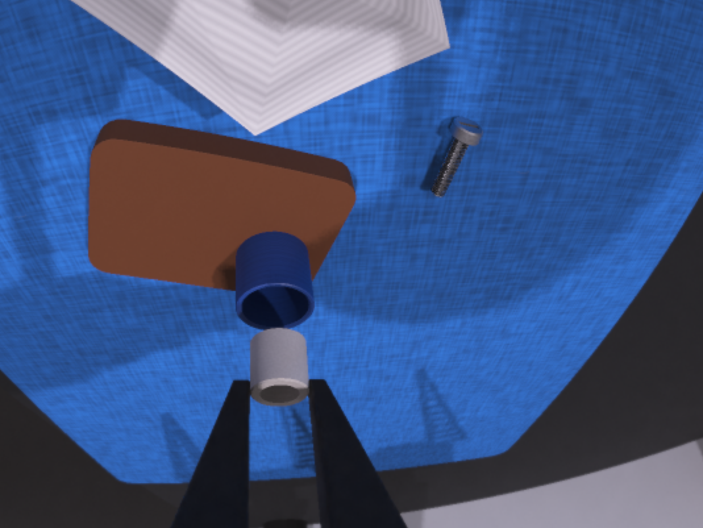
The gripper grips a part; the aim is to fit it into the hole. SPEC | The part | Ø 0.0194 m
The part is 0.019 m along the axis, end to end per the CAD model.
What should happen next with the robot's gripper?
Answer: It's lined up and straight, so slide it straight in.
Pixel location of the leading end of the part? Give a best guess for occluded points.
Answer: (278,344)
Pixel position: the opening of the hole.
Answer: (275,309)
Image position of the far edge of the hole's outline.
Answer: (276,328)
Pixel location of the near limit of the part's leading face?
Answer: (277,328)
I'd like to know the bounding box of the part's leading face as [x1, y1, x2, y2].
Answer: [250, 328, 306, 358]
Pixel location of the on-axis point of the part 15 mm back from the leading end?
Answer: (279,382)
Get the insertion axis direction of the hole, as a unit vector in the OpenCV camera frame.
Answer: [-0.02, -0.81, 0.58]
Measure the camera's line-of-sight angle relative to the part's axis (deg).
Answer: 57 degrees
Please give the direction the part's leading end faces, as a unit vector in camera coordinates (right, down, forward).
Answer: [0.00, -0.81, 0.59]
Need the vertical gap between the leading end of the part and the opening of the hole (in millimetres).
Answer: 14 mm
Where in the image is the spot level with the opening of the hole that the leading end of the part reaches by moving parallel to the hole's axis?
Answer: (276,311)
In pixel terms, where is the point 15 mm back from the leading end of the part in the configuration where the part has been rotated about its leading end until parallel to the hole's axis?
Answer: (280,382)
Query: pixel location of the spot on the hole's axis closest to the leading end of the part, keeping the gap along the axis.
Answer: (277,342)
